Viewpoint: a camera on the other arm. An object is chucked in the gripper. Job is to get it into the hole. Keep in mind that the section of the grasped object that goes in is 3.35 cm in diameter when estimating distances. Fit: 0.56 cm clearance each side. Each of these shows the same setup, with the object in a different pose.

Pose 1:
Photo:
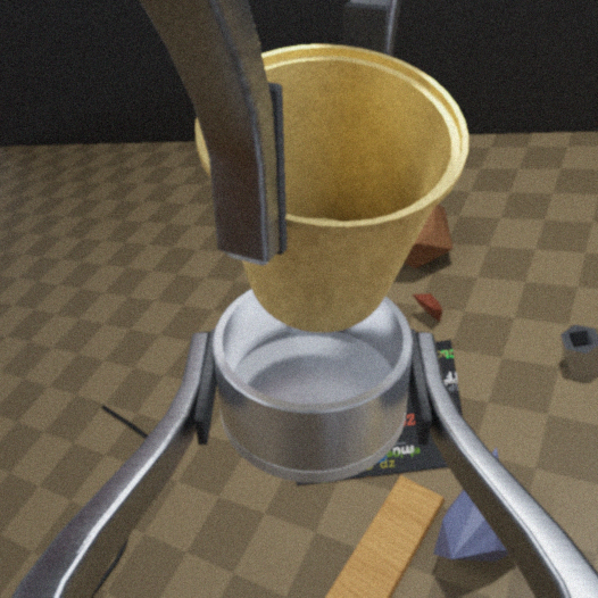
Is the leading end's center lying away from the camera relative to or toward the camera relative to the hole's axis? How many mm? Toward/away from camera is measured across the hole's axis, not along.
away, 3.0 mm
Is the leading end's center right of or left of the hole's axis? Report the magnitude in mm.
right, 1.6 mm
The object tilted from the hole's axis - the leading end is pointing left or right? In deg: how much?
left, 3 degrees
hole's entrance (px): (312, 333)
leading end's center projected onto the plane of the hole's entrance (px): (319, 325)

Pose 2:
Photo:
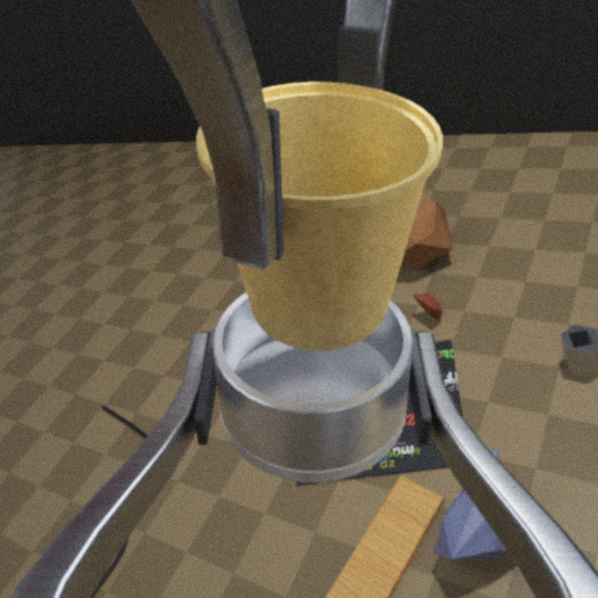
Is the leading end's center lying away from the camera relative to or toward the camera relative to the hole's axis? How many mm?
away, 3.4 mm
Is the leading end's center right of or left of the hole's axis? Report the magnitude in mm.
right, 1.6 mm
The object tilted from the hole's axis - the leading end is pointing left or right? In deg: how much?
0 degrees
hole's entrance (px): (312, 333)
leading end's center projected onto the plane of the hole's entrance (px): (319, 324)

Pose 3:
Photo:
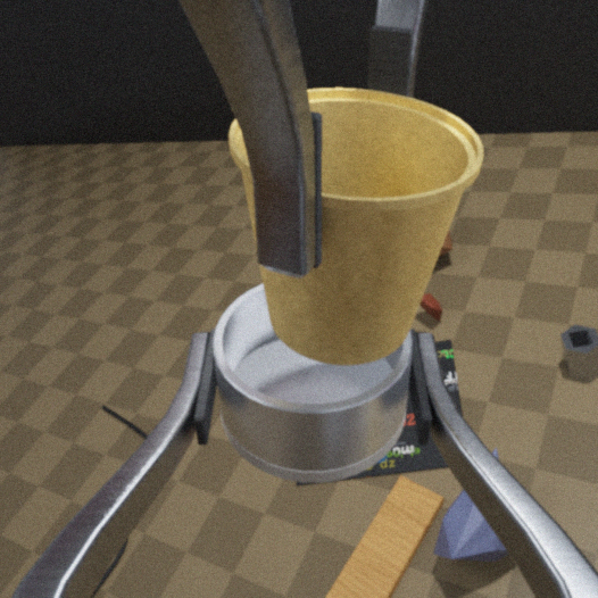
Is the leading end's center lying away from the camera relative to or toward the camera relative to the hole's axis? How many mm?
toward, 2.7 mm
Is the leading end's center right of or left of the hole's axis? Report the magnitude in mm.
right, 6.5 mm
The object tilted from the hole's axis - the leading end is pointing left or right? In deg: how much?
left, 3 degrees
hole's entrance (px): (312, 333)
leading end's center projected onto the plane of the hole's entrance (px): (339, 341)

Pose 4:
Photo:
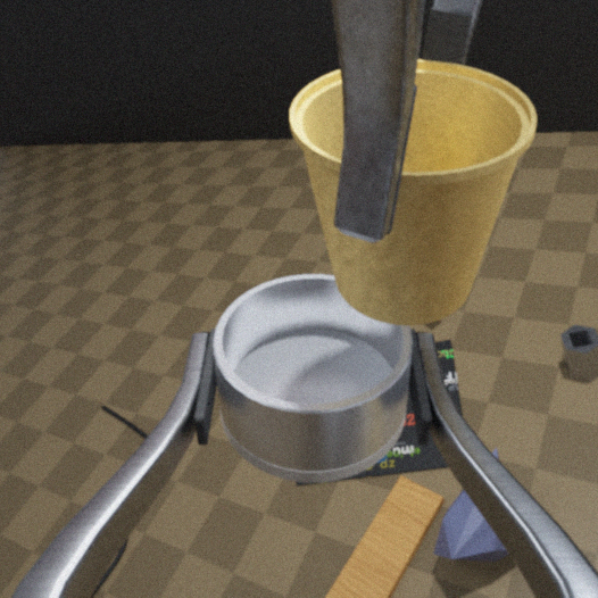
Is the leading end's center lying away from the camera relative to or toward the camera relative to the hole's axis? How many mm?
away, 9.7 mm
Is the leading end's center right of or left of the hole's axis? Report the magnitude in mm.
right, 21.6 mm
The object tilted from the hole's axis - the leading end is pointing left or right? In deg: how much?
right, 2 degrees
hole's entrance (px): (312, 333)
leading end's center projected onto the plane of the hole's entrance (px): (399, 312)

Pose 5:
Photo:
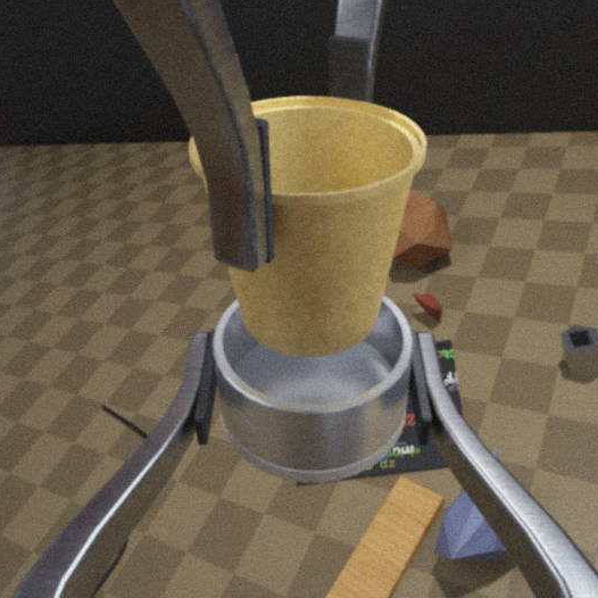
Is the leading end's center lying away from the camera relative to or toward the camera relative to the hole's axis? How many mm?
away, 3.5 mm
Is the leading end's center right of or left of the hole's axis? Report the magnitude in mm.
left, 0.6 mm
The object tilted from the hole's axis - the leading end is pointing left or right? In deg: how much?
0 degrees
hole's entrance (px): (312, 333)
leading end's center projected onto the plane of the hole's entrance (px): (310, 323)

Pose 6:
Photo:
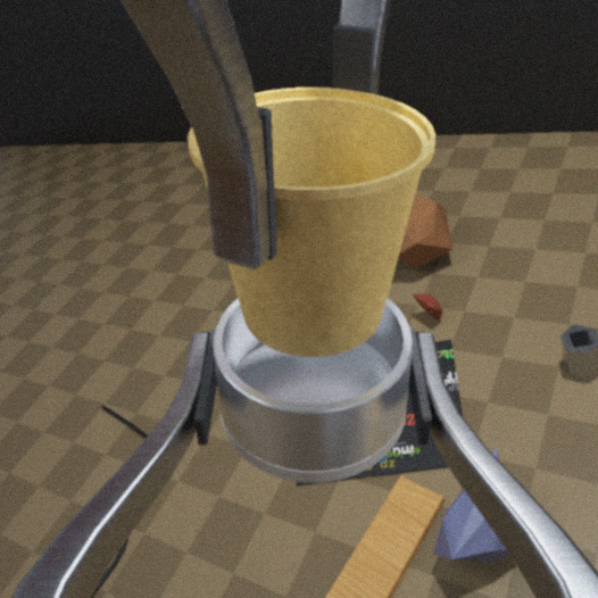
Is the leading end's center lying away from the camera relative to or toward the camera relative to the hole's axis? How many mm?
0.0 mm
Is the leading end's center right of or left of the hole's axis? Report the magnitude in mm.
0.0 mm
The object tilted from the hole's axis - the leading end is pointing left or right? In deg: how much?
0 degrees
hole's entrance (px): (312, 333)
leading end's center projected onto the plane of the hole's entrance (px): (312, 333)

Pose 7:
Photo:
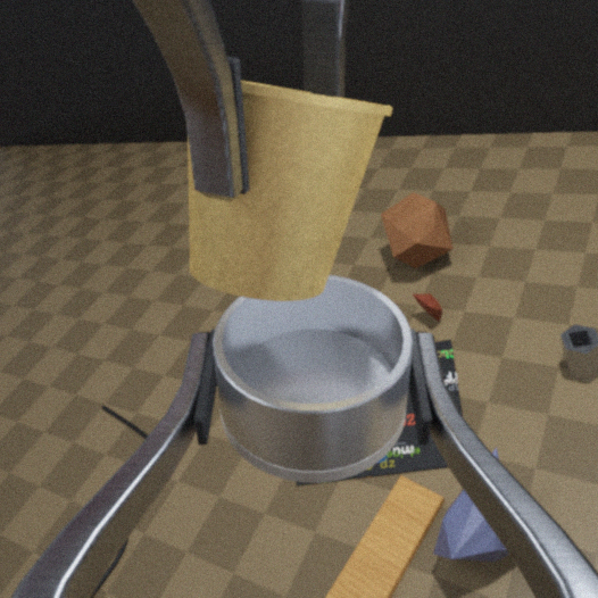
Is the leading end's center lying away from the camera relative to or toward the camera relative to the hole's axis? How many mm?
away, 7.9 mm
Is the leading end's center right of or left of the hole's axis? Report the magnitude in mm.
left, 13.1 mm
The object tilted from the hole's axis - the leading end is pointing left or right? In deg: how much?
left, 11 degrees
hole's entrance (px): (312, 333)
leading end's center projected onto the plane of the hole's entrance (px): (260, 314)

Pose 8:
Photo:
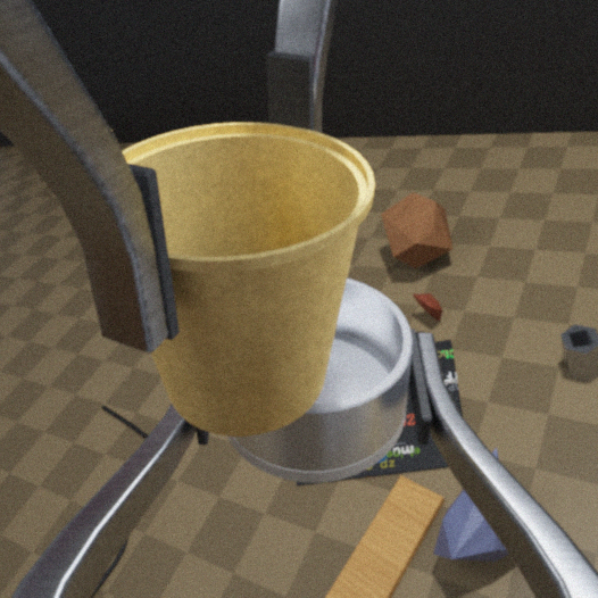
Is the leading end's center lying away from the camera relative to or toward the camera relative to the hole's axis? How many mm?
toward, 19.9 mm
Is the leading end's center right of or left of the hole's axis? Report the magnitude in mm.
left, 15.4 mm
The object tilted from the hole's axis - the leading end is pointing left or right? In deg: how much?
0 degrees
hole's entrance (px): (312, 333)
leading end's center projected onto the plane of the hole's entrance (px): (249, 399)
